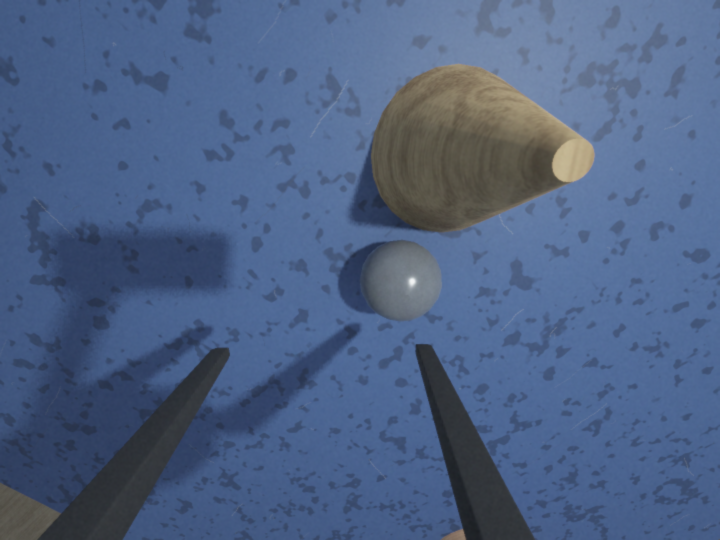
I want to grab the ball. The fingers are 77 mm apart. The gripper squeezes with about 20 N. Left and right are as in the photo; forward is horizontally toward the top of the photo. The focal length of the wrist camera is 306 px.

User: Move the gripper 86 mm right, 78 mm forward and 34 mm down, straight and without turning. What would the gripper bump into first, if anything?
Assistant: The cone
